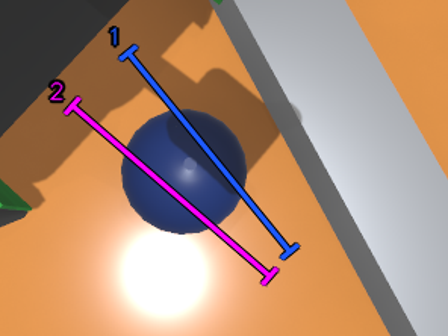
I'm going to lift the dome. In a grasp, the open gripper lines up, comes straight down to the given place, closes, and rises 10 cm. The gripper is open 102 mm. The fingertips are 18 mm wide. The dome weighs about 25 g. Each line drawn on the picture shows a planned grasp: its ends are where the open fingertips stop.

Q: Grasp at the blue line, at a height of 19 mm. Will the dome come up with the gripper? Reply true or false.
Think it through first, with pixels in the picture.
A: Open fingertips: (128, 52) and (289, 251)
Way in: clear.
The fingers overlap it by 9 mm from their tips.
They meet a corner or a slope.
That's too steep for friction to hold.
Answer: false
